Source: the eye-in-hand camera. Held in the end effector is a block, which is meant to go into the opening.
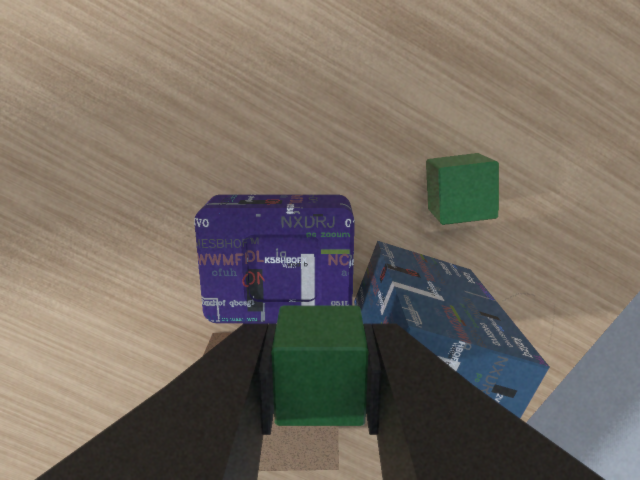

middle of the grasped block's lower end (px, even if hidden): (320, 340)
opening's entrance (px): (282, 272)
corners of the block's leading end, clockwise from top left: (281, 306), (358, 306), (356, 372), (283, 372)
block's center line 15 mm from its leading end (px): (320, 372)
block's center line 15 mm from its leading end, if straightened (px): (320, 372)

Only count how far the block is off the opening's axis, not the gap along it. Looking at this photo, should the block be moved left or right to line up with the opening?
It should be moved left.

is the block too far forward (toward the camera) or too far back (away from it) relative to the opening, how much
too far forward, 3 mm

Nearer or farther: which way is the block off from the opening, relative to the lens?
Nearer
